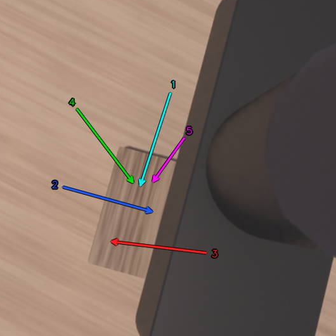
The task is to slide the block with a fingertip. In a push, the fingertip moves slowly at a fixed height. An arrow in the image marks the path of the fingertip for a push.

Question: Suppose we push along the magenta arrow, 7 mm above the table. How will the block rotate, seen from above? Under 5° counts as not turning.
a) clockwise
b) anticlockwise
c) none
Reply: c

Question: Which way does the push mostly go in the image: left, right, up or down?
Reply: down

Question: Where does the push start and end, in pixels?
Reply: From [184, 138] to [153, 181]
